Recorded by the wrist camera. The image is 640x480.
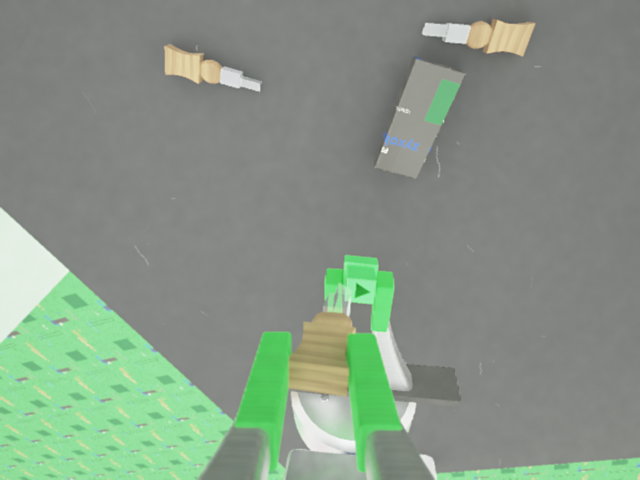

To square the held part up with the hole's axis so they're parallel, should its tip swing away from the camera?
no
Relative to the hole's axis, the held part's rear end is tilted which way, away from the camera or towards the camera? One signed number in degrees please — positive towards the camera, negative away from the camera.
4.3
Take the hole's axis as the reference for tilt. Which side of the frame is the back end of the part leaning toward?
Left
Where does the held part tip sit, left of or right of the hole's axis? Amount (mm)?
7.4 mm left
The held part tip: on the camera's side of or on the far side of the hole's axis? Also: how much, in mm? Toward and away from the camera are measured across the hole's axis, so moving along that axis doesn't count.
3.2 mm to the camera's side
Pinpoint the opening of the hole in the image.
[360, 291]
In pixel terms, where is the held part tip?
[343, 289]
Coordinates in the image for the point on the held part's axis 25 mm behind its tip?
[334, 316]
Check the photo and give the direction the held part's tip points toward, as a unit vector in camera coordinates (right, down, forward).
[0.18, -0.24, 0.95]
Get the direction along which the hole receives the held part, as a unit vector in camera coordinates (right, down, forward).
[0.09, -0.32, 0.94]
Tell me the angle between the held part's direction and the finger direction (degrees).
10.1
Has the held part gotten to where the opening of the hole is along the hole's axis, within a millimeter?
no
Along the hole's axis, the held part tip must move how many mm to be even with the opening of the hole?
5.0 mm
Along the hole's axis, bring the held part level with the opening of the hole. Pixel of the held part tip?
[343, 284]
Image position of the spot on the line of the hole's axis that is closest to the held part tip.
[360, 296]
